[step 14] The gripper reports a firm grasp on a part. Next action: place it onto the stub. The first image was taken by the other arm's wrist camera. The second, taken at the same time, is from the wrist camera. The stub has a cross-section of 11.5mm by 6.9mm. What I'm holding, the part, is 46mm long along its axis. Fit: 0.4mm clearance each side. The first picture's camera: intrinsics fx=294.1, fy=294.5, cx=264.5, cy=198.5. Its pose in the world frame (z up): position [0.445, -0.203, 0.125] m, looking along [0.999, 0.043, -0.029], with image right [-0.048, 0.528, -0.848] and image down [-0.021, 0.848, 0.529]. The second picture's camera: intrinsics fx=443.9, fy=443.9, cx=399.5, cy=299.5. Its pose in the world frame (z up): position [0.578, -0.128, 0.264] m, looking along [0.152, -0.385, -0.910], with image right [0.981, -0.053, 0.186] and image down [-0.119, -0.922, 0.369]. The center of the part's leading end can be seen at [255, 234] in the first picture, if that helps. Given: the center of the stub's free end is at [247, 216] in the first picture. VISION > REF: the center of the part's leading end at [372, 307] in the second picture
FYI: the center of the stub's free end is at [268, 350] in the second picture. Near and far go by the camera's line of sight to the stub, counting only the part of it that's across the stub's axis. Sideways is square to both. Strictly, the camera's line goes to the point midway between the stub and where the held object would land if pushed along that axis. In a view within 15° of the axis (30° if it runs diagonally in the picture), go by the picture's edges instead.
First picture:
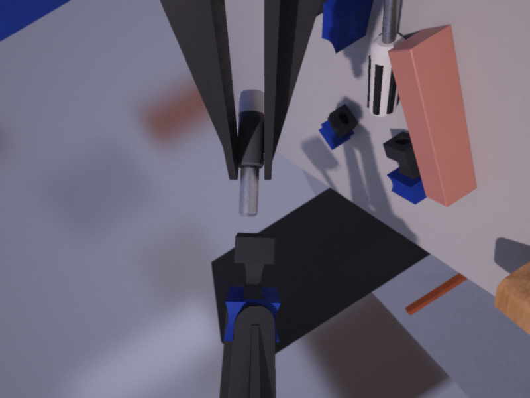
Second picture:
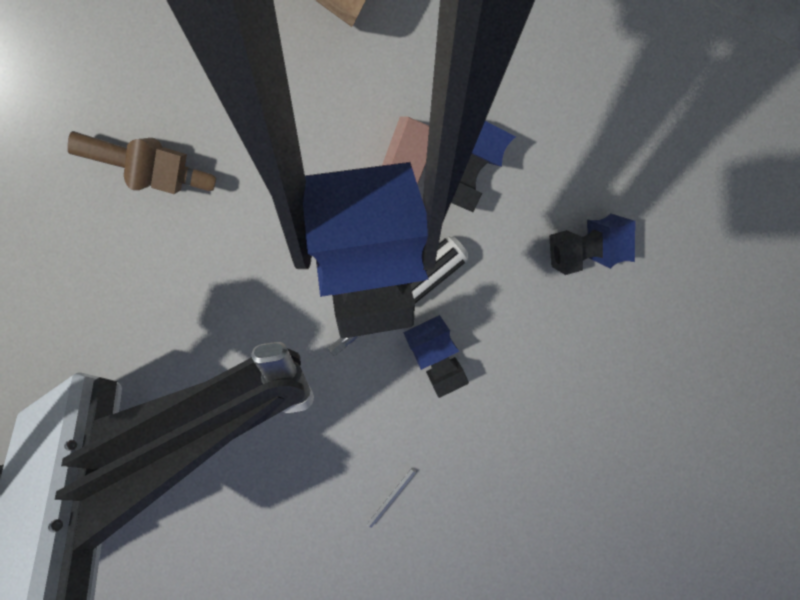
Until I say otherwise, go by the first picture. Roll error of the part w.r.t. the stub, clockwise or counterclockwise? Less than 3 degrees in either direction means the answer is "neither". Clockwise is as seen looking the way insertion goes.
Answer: neither
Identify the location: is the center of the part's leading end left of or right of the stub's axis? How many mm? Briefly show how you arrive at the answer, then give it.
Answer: Leading end at [255, 234], stub at [247, 216]
Gap along the axis ≈ 9.8 mm
Pushed straight on, it lands at [256, 215]
Its miss has a component of 8.2 px right
Scale that way ≈ 2.29 px/mm
Offset = 8.2 / 2.29 = 3.6 mm
So: right, 3.6 mm
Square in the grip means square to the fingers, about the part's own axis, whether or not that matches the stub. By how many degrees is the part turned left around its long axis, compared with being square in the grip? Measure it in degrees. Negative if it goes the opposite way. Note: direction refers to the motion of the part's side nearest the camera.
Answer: 10
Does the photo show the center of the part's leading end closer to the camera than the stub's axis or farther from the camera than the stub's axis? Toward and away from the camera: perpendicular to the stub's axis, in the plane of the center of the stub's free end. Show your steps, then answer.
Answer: The first picture: leading end at [255, 234], stub at [247, 216]
The second picture: leading end at [372, 307], stub at [268, 350]
Let g be the gap along the axis, d the offset away from the first picture's camera, and s the offset to the right in the first picture
s ≈ 3.6 mm
In the first picture it looks 9.1 mm out along the axis: 1.0 g - 0.02 d = 9.1
In the second picture it looks 34.2 mm across the axis (right is positive): 0.93 d + 0.38 s = 34.2
Solving: g = 9.8 mm, d = 35.3 mm
So: farther
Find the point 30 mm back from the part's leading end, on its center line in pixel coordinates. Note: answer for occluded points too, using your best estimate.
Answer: [252, 296]
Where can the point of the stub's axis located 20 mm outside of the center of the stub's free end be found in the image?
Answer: [245, 269]
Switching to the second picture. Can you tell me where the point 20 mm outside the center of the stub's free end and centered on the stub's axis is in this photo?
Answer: [251, 319]
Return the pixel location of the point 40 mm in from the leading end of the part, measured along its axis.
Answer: [364, 221]
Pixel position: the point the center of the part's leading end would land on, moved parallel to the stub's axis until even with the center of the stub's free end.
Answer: [374, 323]
